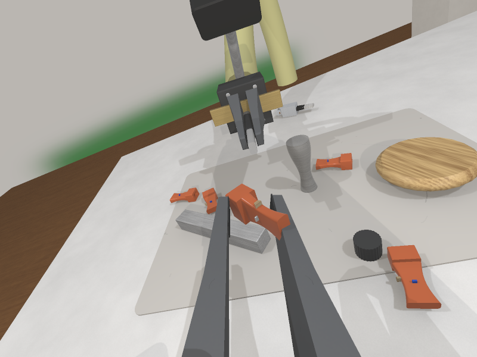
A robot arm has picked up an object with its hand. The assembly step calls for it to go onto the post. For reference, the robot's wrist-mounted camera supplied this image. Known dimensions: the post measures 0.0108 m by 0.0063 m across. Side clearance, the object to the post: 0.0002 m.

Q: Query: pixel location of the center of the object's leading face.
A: [238, 200]

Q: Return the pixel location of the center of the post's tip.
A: [252, 148]

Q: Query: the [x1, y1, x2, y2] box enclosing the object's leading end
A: [224, 182, 250, 216]

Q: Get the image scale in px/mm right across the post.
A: 1.2

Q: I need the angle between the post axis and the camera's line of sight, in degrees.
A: 25

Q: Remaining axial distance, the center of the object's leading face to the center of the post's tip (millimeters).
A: 65.7 mm

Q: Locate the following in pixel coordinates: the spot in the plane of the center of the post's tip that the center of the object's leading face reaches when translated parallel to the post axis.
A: [236, 152]

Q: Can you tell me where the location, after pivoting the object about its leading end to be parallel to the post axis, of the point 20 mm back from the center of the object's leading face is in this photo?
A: [238, 222]

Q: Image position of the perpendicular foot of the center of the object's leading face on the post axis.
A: [260, 194]

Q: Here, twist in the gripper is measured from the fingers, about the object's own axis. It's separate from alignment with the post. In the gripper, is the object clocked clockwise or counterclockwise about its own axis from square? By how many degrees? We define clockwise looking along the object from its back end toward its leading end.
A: 20° counterclockwise

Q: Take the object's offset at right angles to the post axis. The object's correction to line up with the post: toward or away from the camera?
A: Toward

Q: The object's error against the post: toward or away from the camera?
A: Away

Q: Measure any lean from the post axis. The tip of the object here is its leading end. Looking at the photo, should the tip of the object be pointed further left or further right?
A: It should be pointed further right.

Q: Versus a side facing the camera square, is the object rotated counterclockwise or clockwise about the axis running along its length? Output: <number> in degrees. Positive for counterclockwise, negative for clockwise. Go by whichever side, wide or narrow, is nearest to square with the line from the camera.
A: -28

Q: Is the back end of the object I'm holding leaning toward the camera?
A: Yes.
